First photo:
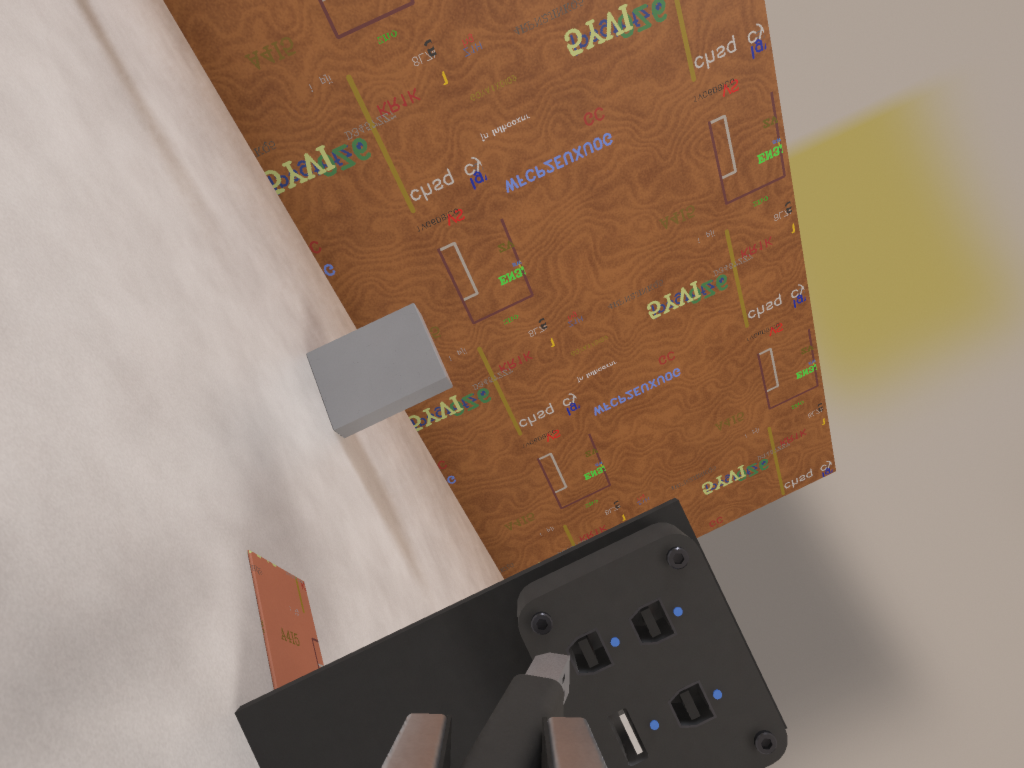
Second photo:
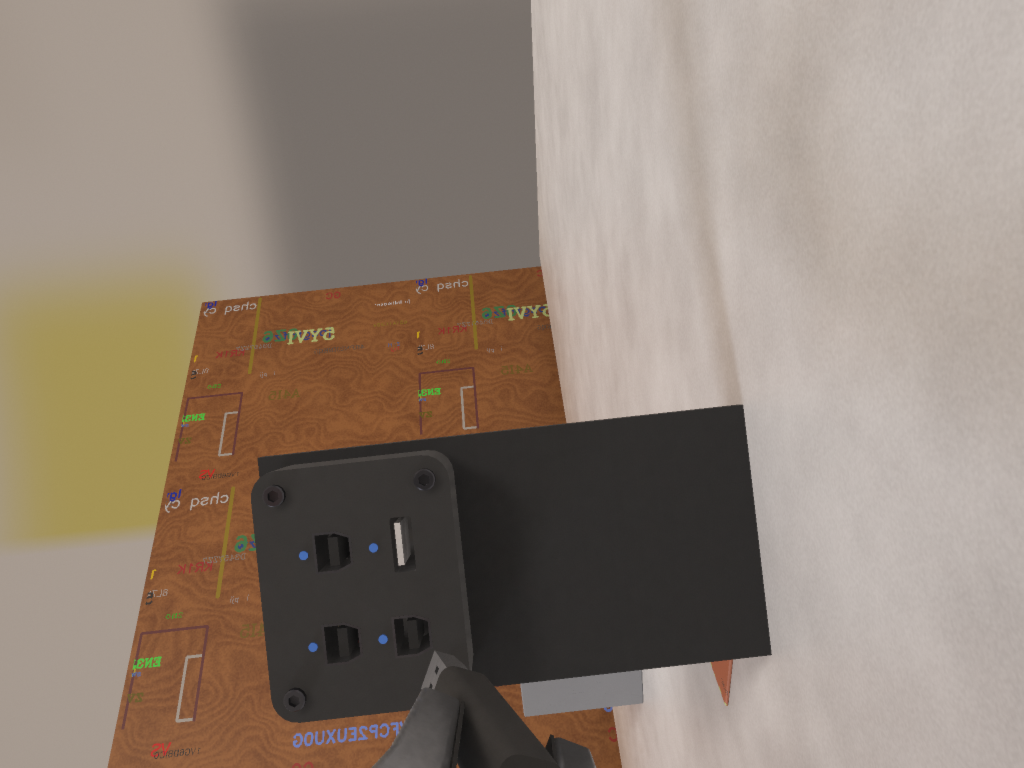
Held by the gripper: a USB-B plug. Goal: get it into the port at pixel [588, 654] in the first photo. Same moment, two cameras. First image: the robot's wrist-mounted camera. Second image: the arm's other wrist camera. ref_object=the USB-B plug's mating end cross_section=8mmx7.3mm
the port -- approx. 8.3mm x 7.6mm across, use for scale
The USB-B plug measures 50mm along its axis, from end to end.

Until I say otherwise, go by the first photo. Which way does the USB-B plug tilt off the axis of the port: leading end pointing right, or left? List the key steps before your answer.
Leading end at (552, 670)
30 mm back along its center line: (510, 754)
If it were straight, that would be at (563, 738)
The difference has a component of 56.4 px left
At about 5.91 px/mm, that's 56.4 / 5.91 = 9.5 mm
Its tail end leans asin(9.5 / 30) = 18° that way, so its leading end points right
Answer: right

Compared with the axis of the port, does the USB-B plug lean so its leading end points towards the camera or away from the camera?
towards

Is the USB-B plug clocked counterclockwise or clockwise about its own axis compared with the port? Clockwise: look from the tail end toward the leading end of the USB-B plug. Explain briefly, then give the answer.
Across its leading end, its midline runs from (535, 668) to (569, 673)
Matched to the port, that would run from (537, 675) to (567, 665)
So it's rolled about 27° clockwise
Answer: clockwise

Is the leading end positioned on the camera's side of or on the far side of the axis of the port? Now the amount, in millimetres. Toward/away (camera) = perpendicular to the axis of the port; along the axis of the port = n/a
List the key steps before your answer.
The first photo: leading end at (552, 670), port at (588, 654)
The second photo: leading end at (443, 673), port at (412, 635)
Let g be the gap along the axis, d the offset away from the first photo's camera, and s the offset to the right in the first photo
s ≈ -8.4 mm
In the first photo it looks 0.9 mm out along the axis: 0.35 g + 0.94 d + 0.06 s = 0.9
In the second photo it looks 4.6 mm out along the axis: 0.33 g - 0.91 d + 0.25 s = 4.6
Solving: g = 12.0 mm, d = -3.0 mm
Answer: camera's side, 3.0 mm

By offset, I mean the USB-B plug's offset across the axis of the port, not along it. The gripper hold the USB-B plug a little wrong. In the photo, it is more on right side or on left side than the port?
Left side
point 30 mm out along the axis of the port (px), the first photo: (606, 712)
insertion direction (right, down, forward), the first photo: [-0.01, 0.02, 1.00]
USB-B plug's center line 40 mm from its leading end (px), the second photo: (504, 762)
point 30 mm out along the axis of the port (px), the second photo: (391, 689)
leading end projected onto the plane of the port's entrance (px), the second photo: (448, 652)
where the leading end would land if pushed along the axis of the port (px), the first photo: (549, 650)

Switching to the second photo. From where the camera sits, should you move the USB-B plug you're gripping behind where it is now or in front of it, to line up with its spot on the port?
In front

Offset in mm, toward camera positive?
-1.3 mm
